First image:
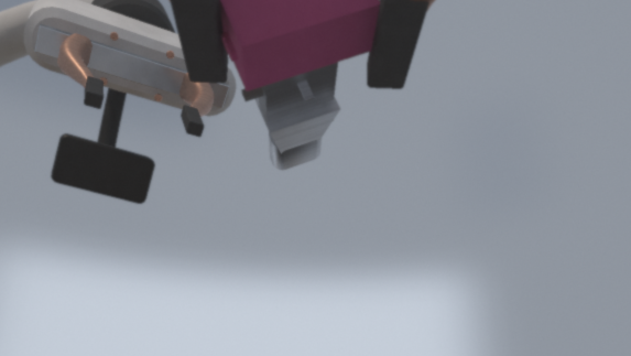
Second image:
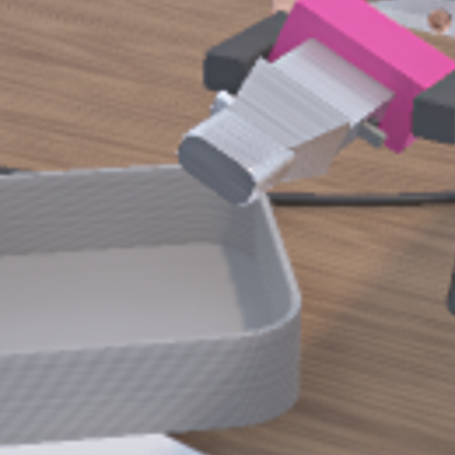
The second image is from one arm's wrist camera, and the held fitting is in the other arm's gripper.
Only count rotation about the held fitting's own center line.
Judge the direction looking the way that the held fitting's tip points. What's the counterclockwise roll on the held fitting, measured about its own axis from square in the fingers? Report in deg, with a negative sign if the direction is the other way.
23
